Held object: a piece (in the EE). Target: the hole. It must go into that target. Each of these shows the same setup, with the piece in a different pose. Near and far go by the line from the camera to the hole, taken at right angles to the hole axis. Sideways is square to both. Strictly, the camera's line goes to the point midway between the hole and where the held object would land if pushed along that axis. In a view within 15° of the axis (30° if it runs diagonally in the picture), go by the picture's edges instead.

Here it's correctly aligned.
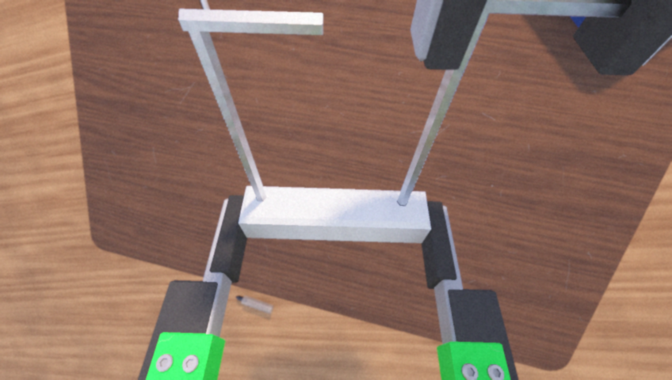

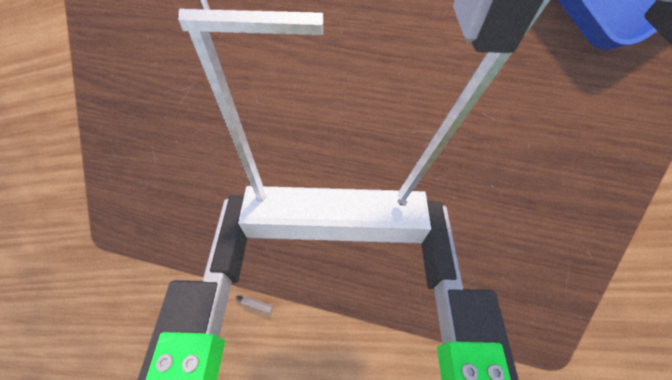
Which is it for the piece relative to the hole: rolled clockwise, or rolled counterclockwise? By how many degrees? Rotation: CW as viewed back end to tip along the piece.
Counterclockwise, 3.1 deg

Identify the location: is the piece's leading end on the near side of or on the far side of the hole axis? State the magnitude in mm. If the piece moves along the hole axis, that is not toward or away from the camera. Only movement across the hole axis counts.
Near side, 3.3 mm

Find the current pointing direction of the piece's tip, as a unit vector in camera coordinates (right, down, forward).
[-0.13, 0.49, 0.86]

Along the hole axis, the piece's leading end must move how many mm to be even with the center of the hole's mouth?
8.7 mm

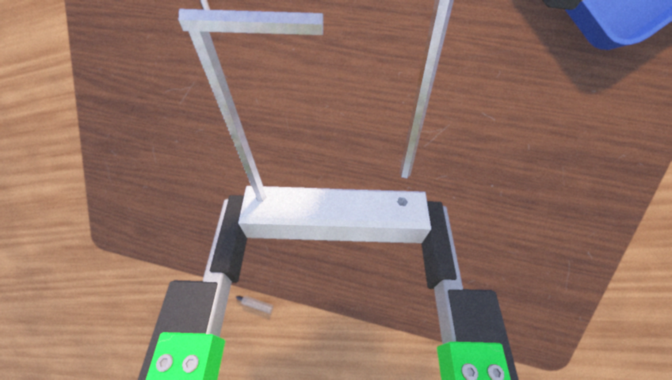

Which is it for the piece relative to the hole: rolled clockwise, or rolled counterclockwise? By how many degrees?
Clockwise, 13.8 deg

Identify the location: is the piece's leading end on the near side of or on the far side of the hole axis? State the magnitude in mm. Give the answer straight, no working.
Far side, 8.3 mm

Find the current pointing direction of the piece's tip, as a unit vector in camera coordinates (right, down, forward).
[0.02, 0.65, 0.76]

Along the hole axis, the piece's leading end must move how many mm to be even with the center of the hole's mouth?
6.7 mm

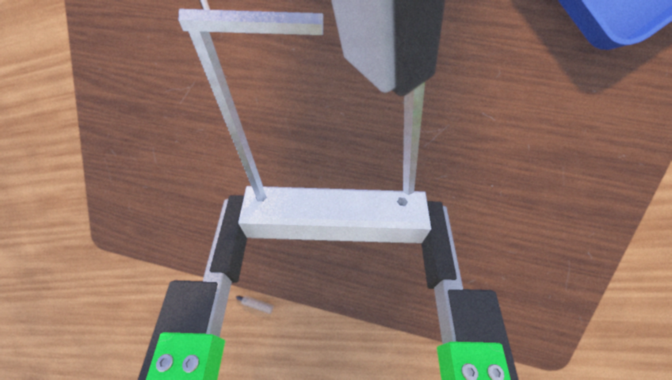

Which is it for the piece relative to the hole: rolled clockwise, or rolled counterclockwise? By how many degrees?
Counterclockwise, 22.2 deg

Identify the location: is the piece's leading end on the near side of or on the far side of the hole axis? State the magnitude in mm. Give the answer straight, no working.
Near side, 2.2 mm

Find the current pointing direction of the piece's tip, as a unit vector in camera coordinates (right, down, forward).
[0.20, 0.38, 0.90]

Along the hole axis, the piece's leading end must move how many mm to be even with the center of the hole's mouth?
12.2 mm

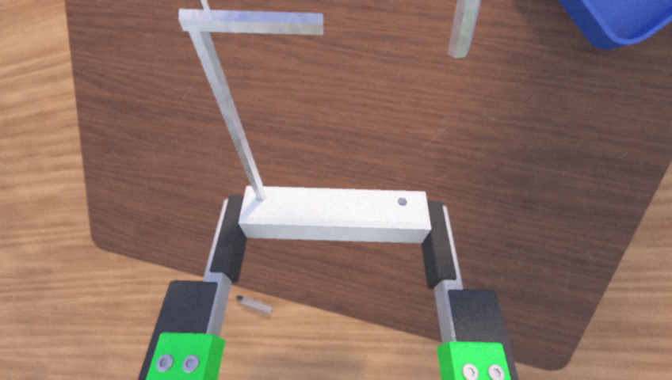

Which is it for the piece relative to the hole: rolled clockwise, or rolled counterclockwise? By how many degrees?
0.0 deg

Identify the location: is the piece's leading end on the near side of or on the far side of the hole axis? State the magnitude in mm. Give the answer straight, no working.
Near side, 1.6 mm

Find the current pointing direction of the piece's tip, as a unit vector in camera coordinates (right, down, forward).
[0.14, 0.54, 0.83]

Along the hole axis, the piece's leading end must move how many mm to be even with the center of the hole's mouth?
66.3 mm

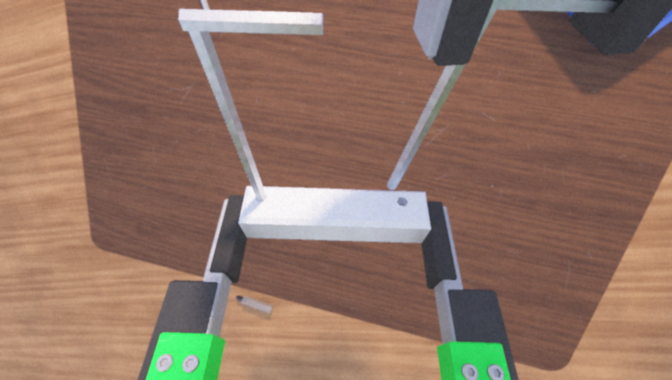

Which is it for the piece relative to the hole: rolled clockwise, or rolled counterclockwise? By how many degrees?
Counterclockwise, 7.5 deg

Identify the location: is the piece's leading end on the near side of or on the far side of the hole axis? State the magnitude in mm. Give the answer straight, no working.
Far side, 5.0 mm

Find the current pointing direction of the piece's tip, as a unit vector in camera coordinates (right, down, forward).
[-0.09, 0.46, 0.88]

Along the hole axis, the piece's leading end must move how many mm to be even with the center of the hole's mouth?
1.1 mm

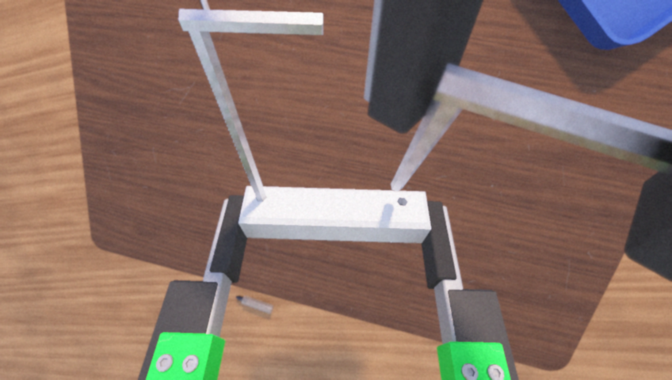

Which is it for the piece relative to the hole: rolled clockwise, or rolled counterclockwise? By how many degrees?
Clockwise, 21.4 deg

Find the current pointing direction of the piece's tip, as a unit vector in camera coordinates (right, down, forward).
[0.10, 0.15, 0.98]

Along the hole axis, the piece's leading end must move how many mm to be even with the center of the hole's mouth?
11.2 mm

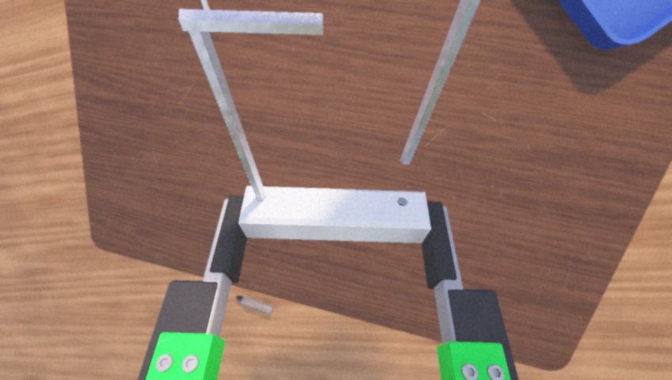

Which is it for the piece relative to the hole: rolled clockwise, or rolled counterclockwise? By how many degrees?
0.0 deg

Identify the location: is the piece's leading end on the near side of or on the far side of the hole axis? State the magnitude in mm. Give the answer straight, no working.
Far side, 9.4 mm

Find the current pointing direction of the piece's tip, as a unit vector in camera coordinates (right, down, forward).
[-0.05, 0.54, 0.84]

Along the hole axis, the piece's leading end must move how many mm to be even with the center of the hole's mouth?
13.8 mm
